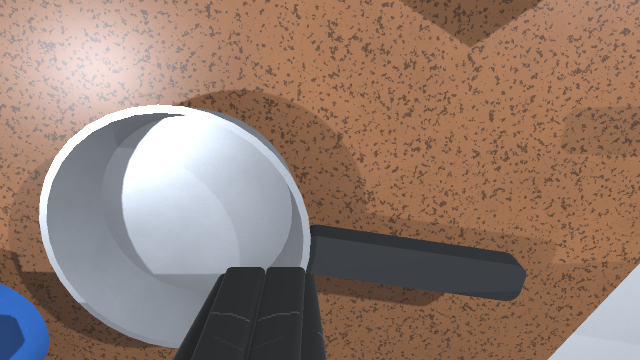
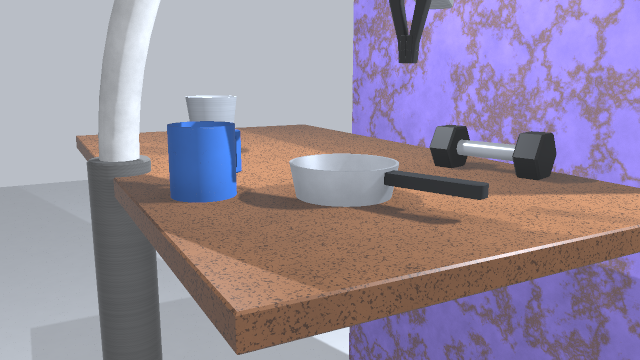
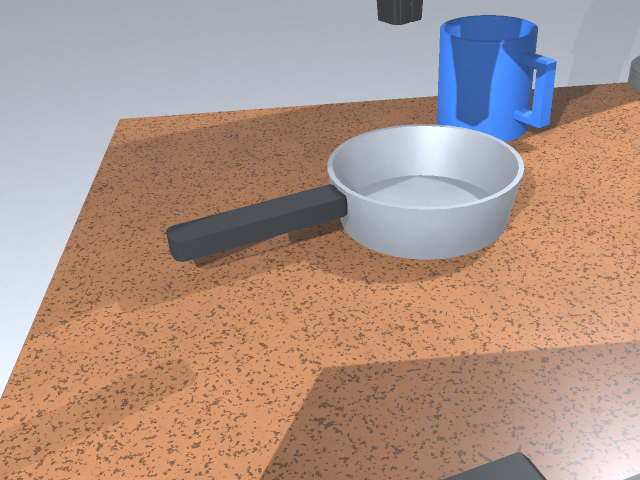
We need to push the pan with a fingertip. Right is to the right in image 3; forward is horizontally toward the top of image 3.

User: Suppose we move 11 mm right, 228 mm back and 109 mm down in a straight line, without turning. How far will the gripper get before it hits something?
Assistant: About 223 mm
